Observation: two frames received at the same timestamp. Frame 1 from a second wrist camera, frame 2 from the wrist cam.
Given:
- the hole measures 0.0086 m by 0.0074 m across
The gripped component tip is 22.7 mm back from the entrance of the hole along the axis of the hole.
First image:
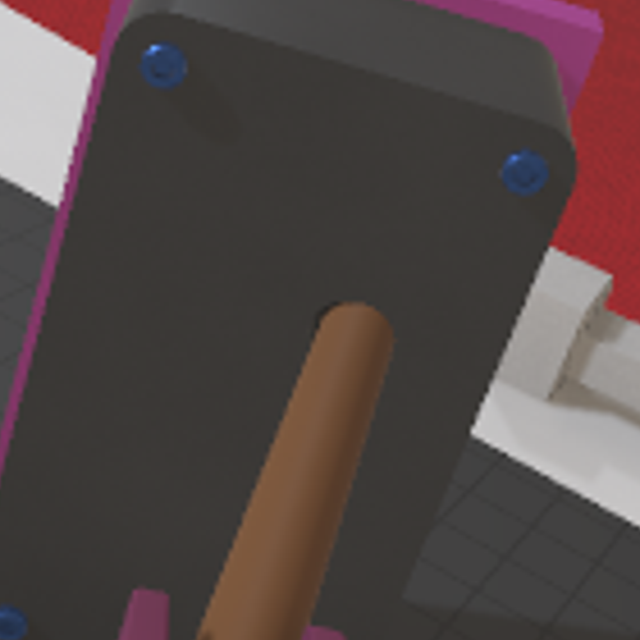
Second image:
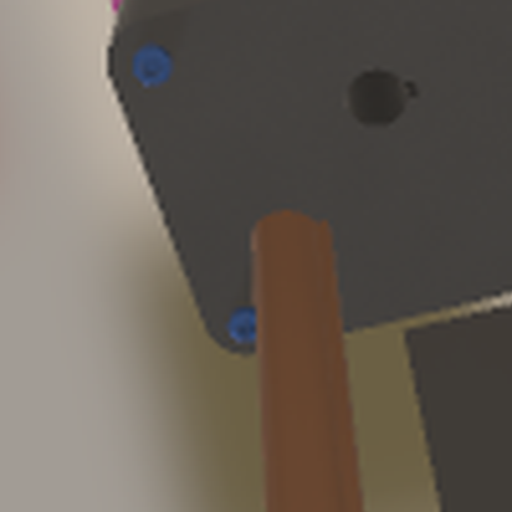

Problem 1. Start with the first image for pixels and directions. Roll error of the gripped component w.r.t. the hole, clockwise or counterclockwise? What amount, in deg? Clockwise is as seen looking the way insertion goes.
0.0 degrees

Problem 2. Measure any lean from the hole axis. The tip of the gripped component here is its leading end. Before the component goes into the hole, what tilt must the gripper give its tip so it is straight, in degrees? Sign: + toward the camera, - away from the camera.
+2.3°

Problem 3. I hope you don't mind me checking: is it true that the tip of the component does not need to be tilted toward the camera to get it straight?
No

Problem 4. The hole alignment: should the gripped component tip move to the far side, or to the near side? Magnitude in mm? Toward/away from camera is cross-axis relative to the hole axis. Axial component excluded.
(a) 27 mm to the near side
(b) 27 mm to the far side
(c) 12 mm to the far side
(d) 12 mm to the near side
c

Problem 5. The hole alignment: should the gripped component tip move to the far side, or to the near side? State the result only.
Far side

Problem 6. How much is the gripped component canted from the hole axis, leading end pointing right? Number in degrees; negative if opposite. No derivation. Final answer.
7.8

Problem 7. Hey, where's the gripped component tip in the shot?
[356, 337]

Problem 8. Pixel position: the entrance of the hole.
[343, 332]

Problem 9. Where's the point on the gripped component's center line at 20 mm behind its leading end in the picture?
[319, 442]

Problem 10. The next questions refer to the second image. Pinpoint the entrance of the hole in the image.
[377, 98]

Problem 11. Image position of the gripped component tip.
[285, 236]

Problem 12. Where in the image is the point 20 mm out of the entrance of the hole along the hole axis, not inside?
[391, 181]

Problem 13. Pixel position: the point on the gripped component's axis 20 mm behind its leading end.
[296, 371]

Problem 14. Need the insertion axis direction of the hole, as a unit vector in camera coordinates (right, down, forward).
[-0.02, -0.52, 0.85]

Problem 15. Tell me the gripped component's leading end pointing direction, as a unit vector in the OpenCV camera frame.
[-0.06, -0.63, 0.77]

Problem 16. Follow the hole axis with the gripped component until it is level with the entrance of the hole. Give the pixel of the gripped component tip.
[283, 136]

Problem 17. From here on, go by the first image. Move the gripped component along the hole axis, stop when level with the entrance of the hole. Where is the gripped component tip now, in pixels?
[361, 232]

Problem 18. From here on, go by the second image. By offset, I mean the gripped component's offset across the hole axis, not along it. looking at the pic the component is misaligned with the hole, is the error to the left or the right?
to the left
